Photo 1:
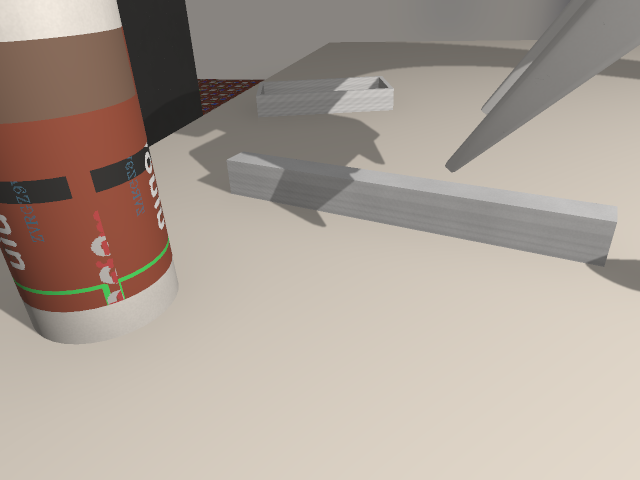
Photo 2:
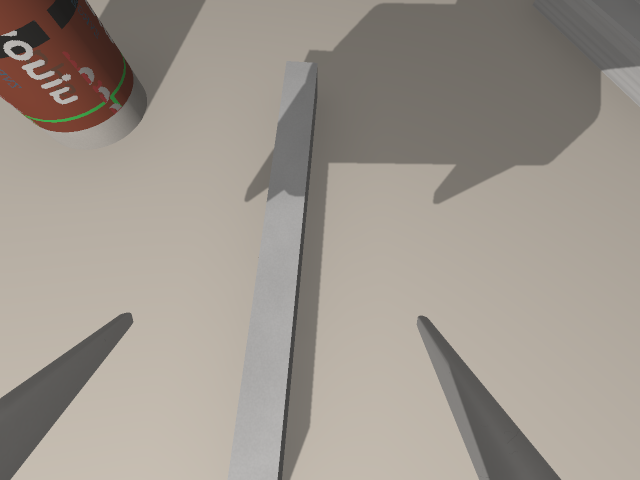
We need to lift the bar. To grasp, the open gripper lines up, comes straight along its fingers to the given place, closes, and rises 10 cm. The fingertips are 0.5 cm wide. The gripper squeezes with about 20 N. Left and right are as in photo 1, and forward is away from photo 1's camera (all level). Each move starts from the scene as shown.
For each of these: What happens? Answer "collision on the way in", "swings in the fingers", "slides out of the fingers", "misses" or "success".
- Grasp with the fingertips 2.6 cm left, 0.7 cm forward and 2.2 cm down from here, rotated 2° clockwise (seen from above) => misses
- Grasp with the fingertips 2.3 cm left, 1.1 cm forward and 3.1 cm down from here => success
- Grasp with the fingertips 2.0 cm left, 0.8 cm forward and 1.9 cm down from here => misses
